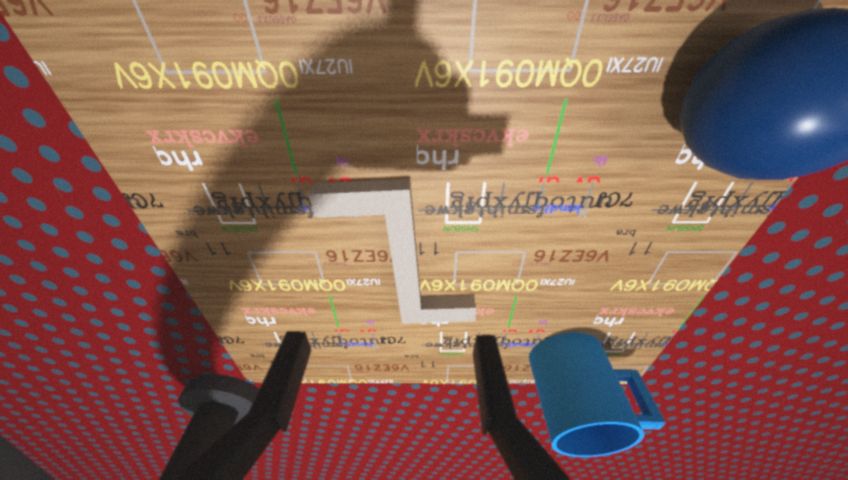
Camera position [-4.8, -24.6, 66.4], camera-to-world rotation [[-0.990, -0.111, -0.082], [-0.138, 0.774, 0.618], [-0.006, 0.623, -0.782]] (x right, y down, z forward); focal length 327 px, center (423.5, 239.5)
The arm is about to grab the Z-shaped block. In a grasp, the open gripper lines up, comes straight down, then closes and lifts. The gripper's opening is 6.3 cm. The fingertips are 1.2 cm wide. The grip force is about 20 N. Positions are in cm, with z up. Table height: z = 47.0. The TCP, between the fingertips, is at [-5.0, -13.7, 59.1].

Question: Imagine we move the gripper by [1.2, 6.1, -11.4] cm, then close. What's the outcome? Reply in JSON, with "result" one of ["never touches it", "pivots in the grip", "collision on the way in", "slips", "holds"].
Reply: {"result": "holds"}

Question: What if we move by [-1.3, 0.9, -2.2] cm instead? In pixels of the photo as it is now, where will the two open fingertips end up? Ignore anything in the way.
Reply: [353, 313] and [492, 316]

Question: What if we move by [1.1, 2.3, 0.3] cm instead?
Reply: [284, 377] and [436, 380]

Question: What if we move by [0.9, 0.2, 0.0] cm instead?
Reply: [285, 341] and [450, 344]

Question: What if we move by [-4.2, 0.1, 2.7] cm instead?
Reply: [415, 422] and [605, 425]

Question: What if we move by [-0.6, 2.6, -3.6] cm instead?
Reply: [343, 310] and [465, 313]

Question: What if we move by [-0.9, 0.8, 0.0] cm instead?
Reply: [332, 354] and [490, 357]

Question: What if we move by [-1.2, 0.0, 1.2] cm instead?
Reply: [333, 371] and [510, 375]
